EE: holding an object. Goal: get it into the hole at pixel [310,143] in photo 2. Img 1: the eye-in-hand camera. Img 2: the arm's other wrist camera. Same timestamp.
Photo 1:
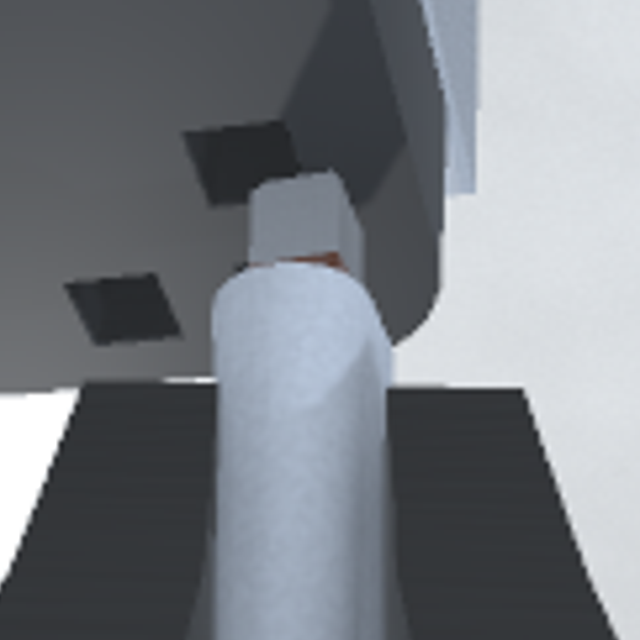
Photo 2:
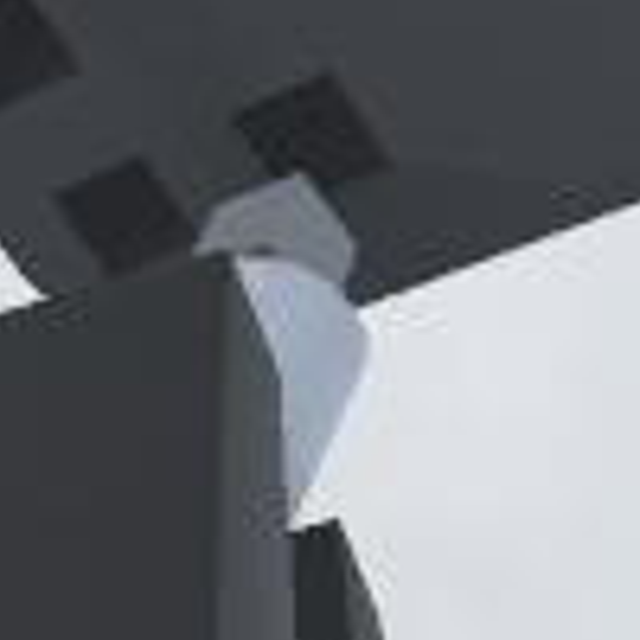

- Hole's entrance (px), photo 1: (246, 165)
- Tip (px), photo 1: (308, 198)
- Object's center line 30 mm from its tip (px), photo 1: (301, 556)
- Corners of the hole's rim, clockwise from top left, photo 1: (183, 134), (282, 122), (307, 195), (212, 206)
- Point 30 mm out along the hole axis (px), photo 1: (195, 494)
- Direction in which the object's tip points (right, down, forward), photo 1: [0.01, -0.80, 0.60]
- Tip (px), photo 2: (291, 215)
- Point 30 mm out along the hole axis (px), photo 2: (200, 452)
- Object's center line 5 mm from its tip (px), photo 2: (270, 265)
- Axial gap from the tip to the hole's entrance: 1 mm
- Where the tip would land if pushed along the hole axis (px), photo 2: (293, 210)
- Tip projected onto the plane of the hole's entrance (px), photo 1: (308, 193)
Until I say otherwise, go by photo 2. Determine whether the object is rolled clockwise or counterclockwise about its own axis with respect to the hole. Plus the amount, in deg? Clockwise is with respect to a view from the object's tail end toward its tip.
Counterclockwise, 2 deg
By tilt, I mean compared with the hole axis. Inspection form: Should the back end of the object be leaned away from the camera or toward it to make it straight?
The back end should be leaned 7° toward the camera.
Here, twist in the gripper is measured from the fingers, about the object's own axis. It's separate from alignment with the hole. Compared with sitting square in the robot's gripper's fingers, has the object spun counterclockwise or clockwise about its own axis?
Counterclockwise
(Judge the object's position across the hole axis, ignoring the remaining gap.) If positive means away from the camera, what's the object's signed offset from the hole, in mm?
+5 mm
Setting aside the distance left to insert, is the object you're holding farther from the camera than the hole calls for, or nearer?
Farther
